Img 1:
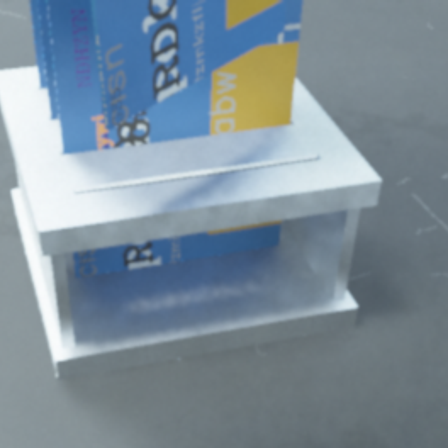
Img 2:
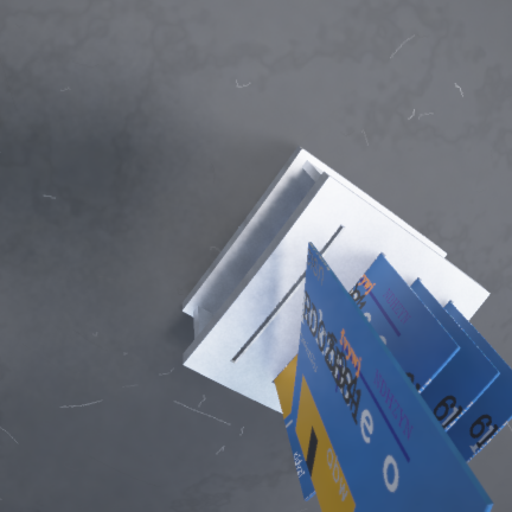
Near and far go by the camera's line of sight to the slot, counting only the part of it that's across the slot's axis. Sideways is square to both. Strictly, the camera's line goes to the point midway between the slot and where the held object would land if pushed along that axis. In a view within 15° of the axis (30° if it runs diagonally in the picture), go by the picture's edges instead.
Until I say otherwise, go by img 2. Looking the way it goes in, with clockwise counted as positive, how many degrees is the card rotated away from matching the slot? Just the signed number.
-33.7
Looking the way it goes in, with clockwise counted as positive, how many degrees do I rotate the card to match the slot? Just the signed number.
+33.7
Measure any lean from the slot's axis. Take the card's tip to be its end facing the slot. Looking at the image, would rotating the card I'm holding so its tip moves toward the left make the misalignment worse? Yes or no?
Yes
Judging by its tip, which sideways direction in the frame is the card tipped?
Left
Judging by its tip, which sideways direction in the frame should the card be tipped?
Right
